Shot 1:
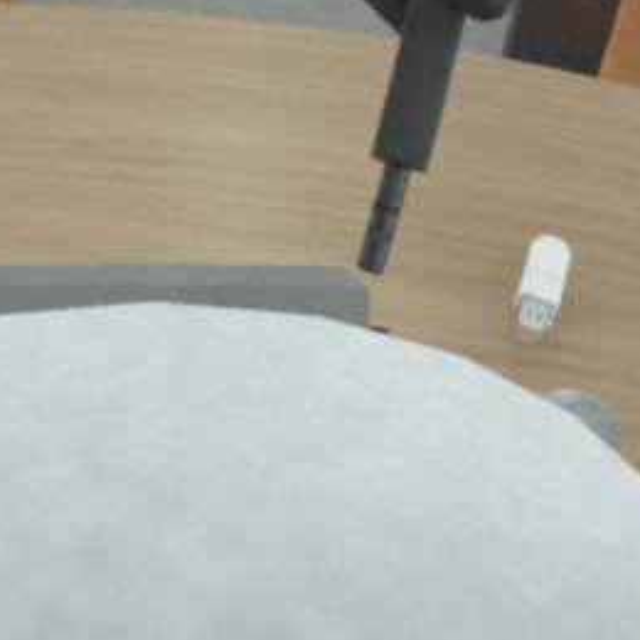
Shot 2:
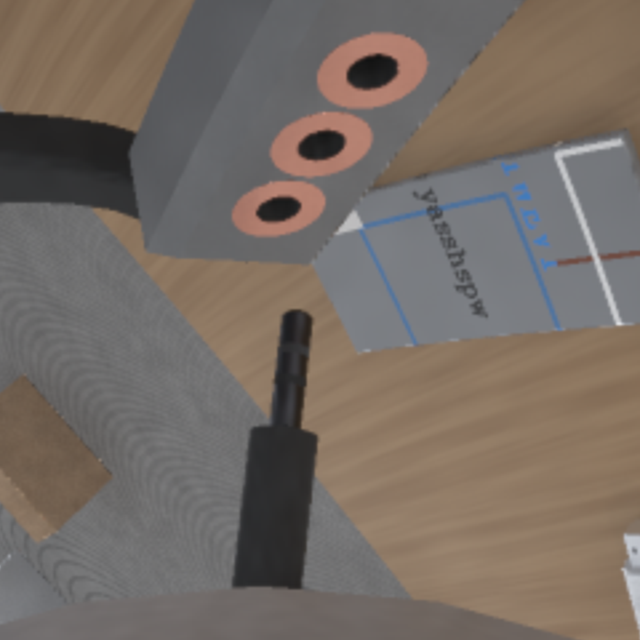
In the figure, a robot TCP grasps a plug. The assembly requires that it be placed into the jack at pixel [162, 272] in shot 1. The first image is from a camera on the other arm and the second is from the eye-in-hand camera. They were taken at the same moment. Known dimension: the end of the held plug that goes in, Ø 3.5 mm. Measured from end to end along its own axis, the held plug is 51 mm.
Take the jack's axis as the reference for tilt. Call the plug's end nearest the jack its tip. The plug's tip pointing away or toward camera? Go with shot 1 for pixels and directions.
away
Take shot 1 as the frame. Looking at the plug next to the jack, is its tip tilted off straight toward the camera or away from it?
Its tip is tilted off away from the camera.
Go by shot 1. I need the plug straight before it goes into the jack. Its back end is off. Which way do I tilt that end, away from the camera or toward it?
Away from the camera.
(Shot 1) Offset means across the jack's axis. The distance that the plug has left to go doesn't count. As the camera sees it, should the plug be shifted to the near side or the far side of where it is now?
the near side
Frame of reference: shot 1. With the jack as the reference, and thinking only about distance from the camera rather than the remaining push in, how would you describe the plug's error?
Further from the camera than the target
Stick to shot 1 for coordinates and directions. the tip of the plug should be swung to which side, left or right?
right
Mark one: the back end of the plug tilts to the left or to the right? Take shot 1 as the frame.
right
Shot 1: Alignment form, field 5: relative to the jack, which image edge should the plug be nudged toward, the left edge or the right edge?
Left edge
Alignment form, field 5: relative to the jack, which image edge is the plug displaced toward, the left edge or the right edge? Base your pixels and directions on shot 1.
Right edge
